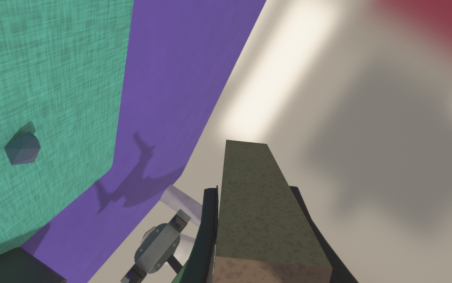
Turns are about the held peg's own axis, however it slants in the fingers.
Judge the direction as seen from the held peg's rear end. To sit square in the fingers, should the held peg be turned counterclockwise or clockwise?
counterclockwise

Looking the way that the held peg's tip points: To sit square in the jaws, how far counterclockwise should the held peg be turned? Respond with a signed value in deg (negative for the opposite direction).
+7.2

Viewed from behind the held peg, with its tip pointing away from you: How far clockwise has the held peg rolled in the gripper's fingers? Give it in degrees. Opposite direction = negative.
+7.2

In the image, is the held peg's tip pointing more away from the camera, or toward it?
away

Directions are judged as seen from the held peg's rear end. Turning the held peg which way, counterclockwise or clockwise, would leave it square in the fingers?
counterclockwise
